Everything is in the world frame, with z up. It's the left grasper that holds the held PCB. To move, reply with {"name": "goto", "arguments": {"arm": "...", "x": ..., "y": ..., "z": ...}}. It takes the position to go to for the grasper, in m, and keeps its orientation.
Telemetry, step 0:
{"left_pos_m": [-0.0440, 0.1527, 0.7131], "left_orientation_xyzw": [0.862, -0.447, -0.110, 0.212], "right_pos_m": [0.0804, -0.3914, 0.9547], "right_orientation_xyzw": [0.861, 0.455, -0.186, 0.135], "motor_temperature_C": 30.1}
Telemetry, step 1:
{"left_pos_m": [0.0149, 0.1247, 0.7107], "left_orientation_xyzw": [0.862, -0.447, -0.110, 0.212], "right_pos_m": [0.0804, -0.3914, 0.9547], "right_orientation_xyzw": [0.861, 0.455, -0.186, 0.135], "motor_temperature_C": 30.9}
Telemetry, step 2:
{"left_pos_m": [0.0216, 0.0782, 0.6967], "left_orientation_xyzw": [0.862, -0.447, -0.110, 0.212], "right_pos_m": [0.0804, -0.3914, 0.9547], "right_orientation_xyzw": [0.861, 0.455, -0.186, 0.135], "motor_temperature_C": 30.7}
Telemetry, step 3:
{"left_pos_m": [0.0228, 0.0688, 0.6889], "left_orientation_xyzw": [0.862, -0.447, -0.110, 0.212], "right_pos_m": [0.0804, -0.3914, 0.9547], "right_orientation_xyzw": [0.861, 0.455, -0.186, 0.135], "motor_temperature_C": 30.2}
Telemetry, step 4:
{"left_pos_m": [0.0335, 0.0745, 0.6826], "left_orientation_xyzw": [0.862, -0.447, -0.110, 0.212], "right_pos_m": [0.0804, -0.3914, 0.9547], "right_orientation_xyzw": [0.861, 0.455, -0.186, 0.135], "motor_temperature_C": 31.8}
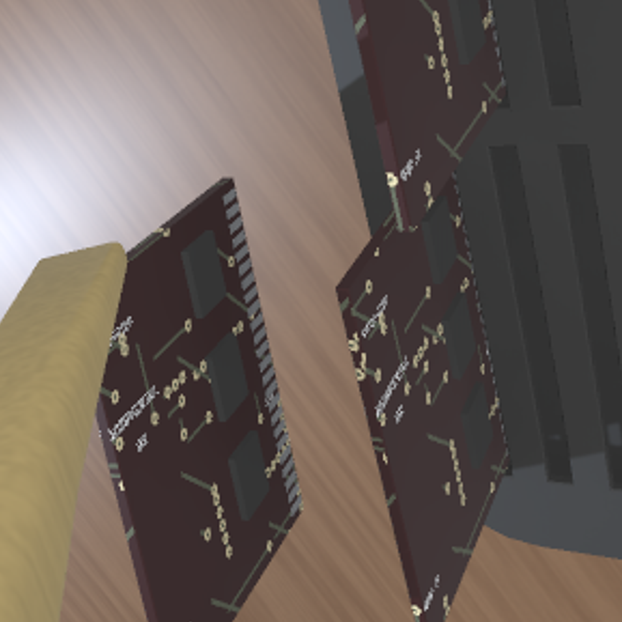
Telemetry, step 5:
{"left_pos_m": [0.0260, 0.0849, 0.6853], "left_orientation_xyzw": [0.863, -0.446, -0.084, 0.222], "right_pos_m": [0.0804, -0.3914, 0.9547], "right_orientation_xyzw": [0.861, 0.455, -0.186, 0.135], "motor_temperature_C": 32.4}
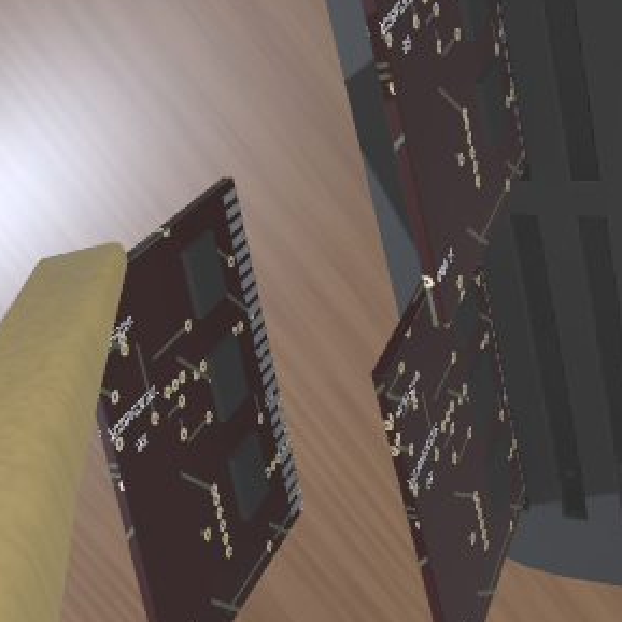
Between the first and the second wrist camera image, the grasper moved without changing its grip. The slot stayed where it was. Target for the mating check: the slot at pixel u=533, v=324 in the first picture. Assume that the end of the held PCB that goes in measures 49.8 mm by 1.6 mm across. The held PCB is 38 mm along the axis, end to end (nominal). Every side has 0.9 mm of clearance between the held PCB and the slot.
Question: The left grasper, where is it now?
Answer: [0.0260, 0.0849, 0.6853]
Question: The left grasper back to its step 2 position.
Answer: {"name": "goto", "arguments": {"arm": "left", "x": 0.0216, "y": 0.0782, "z": 0.6967}}
